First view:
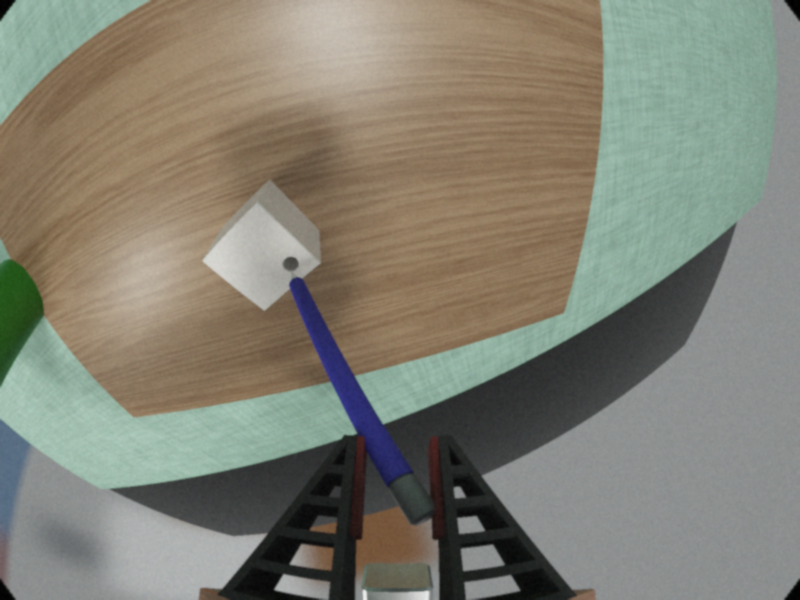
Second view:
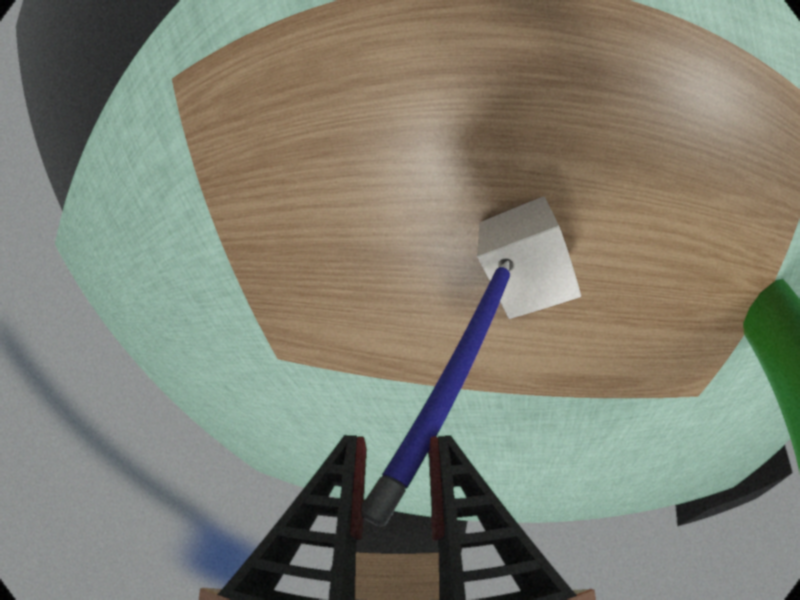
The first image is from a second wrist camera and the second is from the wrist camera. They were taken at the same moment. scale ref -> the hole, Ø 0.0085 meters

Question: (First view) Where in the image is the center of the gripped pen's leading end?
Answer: (291, 272)

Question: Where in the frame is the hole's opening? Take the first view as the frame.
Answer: (291, 264)

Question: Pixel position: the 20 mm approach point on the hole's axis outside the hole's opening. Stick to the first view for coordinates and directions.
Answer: (289, 285)

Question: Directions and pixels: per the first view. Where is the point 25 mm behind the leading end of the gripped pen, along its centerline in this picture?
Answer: (302, 297)

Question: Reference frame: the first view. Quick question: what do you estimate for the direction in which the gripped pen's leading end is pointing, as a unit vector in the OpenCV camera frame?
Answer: [-0.49, -0.52, 0.70]

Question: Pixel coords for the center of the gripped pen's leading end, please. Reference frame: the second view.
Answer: (507, 261)

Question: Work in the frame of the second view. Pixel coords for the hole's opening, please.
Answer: (505, 265)

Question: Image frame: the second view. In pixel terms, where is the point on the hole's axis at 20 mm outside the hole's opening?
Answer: (506, 288)

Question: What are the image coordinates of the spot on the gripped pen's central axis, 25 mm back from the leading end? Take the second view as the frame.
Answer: (496, 288)

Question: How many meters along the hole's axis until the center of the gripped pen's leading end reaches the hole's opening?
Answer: 0.0020 m

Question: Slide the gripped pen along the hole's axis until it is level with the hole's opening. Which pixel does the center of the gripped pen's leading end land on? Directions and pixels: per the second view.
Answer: (507, 259)

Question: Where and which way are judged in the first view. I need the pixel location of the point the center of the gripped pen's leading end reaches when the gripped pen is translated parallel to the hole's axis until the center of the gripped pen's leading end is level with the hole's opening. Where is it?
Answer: (291, 270)

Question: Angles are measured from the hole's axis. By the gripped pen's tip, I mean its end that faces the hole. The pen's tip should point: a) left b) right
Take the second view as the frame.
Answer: a

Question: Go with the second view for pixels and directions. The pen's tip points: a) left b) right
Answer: b

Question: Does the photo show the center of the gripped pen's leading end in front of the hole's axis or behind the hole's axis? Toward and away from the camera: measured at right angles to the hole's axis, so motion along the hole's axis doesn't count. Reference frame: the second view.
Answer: In front

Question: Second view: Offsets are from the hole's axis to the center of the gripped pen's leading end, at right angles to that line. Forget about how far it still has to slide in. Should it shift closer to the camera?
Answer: No
